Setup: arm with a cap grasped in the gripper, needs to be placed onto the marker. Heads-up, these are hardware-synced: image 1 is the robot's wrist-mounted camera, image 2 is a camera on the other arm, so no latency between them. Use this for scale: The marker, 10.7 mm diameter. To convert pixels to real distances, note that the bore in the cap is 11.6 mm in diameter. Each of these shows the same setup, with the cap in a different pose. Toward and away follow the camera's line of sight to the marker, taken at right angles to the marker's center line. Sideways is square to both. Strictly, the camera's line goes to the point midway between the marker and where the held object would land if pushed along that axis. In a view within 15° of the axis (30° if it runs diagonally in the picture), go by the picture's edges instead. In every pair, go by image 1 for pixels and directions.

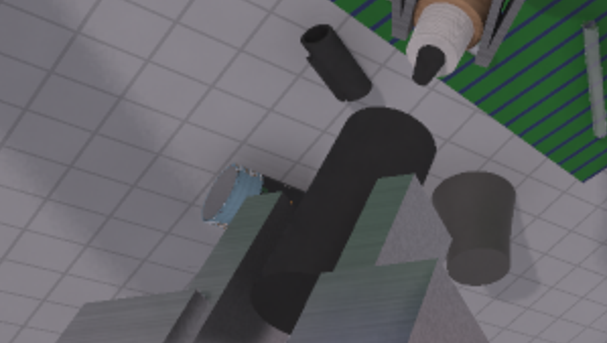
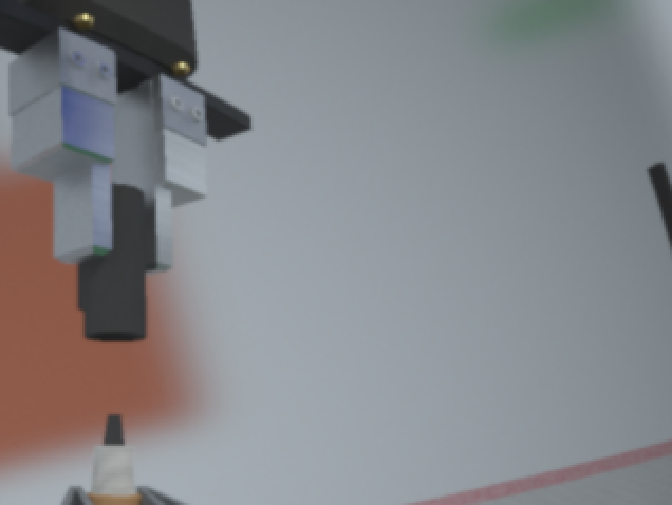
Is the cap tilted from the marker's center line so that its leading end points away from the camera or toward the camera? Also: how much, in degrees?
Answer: 0 degrees

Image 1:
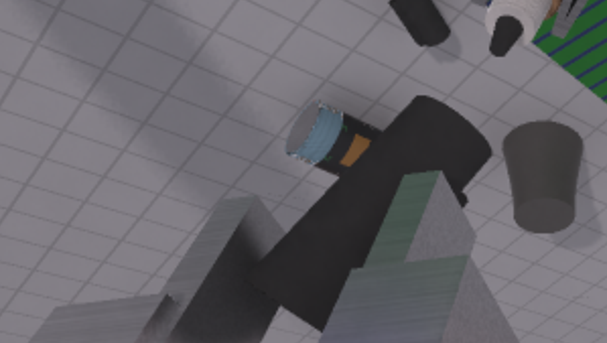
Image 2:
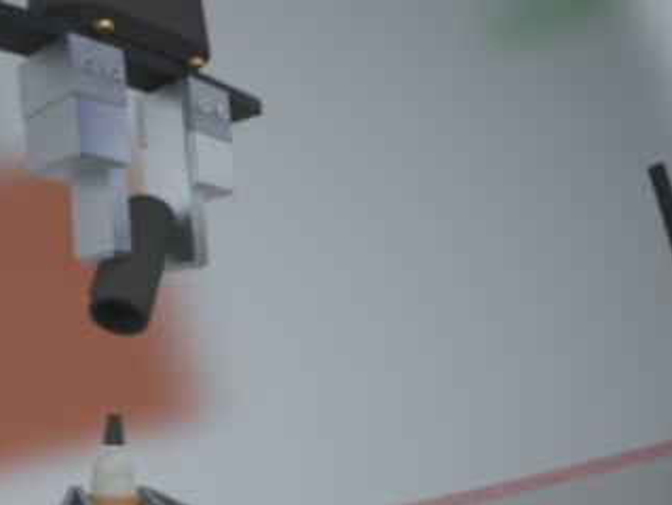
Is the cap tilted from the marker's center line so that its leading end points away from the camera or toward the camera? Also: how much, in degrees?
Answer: toward, 27 degrees
